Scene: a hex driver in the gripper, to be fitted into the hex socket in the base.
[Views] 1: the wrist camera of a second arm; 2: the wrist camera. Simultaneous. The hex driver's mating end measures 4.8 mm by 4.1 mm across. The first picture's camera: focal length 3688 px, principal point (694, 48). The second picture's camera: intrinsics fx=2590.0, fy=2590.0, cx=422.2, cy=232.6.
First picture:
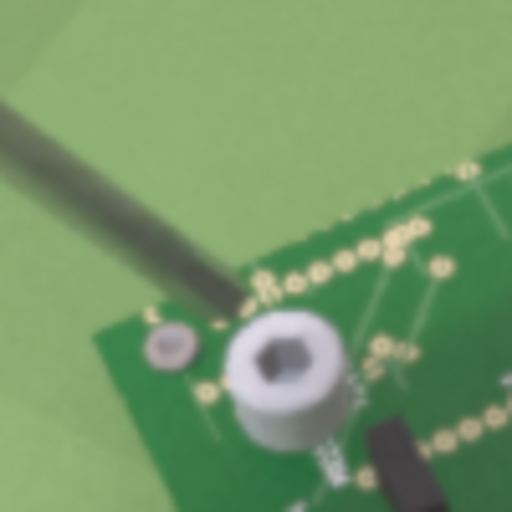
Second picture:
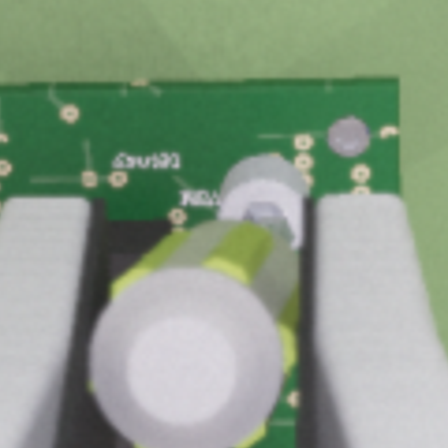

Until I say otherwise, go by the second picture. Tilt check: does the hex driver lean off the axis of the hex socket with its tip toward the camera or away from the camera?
away
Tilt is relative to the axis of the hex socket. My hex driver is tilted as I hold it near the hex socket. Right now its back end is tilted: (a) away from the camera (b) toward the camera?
b
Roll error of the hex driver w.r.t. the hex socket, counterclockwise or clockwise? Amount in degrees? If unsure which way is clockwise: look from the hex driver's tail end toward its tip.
1° clockwise
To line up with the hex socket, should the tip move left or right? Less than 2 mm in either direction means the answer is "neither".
neither
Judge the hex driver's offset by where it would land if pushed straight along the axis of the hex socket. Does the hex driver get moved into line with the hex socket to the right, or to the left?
left
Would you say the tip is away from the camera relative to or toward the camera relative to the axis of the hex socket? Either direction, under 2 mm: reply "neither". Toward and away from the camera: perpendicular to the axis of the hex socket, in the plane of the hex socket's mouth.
toward
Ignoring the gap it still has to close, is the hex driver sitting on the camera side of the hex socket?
Yes
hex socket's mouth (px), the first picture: (284, 358)
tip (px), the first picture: (224, 299)
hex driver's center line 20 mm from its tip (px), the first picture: (105, 214)
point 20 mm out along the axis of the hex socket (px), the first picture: (246, 227)
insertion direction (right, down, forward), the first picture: [0.05, 0.58, 0.81]
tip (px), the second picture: (273, 236)
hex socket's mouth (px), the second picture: (263, 222)
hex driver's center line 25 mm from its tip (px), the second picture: (254, 264)
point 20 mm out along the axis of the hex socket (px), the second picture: (257, 309)
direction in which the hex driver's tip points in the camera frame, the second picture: [0.01, -0.10, 0.99]
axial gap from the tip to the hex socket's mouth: 9.7 mm
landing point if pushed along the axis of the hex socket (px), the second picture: (275, 196)
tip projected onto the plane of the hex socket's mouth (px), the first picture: (243, 361)
